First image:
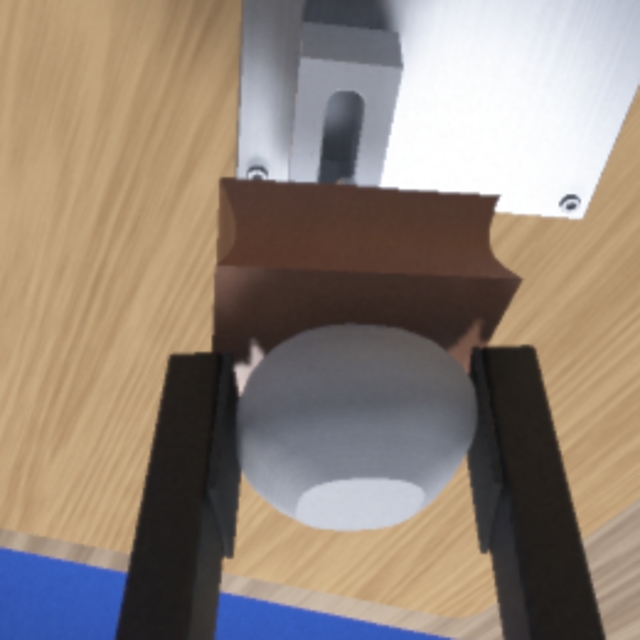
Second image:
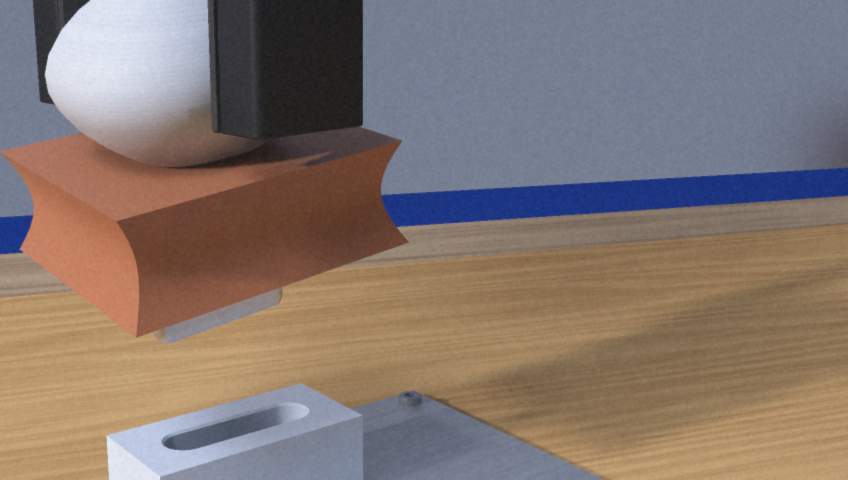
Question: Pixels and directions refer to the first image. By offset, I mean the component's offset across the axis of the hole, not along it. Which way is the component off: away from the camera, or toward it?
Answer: away

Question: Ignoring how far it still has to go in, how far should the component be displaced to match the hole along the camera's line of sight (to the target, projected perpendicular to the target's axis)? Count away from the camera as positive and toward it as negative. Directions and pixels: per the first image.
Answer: -2.6 mm

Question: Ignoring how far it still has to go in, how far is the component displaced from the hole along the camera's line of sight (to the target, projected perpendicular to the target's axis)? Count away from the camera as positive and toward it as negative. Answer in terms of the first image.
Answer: +2.6 mm

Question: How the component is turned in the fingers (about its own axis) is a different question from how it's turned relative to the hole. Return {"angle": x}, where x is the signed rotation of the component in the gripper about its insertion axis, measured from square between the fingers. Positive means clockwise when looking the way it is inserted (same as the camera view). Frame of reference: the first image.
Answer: {"angle": 10}

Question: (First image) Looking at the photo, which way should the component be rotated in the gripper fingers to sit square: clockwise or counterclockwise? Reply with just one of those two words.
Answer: counterclockwise

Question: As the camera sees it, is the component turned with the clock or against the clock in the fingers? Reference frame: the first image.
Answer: with

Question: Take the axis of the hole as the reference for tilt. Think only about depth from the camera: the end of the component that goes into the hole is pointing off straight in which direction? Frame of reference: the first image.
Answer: Toward the camera

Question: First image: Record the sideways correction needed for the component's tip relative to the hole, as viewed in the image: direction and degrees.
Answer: Right, 3°

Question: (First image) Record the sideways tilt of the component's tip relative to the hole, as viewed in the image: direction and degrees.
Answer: Left, 3°
